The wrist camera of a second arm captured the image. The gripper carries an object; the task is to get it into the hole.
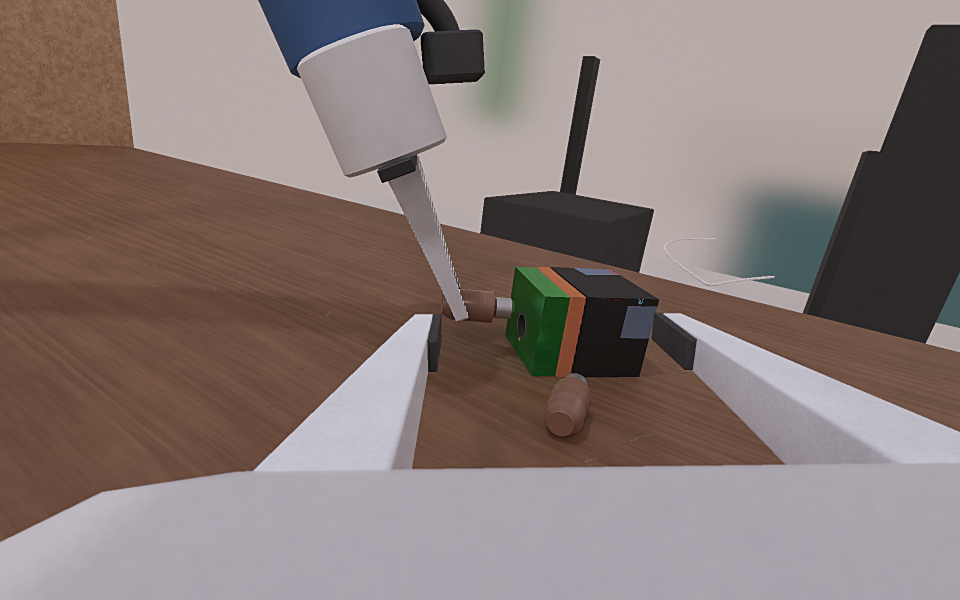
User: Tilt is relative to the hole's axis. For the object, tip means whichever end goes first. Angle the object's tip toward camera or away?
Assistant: away
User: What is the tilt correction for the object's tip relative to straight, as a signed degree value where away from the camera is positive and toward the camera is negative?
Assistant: +6°
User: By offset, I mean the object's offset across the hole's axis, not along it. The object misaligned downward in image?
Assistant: No
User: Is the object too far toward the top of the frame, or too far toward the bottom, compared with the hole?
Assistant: Too far toward the top
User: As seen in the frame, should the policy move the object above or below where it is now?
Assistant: Below
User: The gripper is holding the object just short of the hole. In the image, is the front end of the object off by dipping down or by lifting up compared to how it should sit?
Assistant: down
